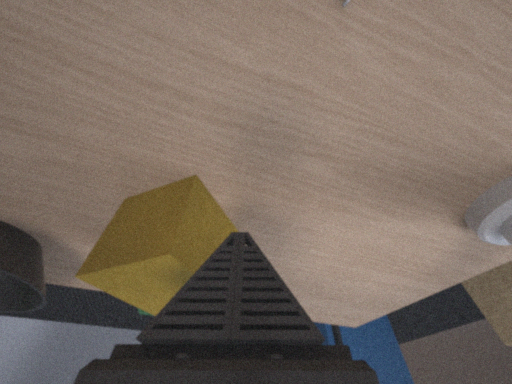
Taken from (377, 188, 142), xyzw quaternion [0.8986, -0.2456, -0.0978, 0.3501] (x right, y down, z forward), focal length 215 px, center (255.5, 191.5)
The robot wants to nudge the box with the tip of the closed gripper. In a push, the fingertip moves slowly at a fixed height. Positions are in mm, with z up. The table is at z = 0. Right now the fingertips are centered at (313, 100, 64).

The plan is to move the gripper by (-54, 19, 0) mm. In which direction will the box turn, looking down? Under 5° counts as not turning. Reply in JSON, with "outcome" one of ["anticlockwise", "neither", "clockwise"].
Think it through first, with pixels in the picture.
The push goes from (240, 236) to (153, 245).
In the picture, it goes mostly left.
The center of mass is at (176, 249). Projected to the push's height, it's at (167, 278).
The push's line passes above the center of mass.
Pushing left, above the center of mass, turns it counterclockwise.
Answer: {"outcome": "anticlockwise"}

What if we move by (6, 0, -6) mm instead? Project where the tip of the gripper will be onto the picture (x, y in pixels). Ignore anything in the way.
(248, 225)

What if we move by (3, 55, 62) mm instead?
(111, 327)

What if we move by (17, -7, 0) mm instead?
(270, 234)

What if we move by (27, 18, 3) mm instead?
(264, 206)

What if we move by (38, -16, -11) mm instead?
(305, 216)

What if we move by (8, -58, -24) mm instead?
(288, 244)

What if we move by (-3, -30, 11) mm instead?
(260, 274)

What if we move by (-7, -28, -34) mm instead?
(254, 221)
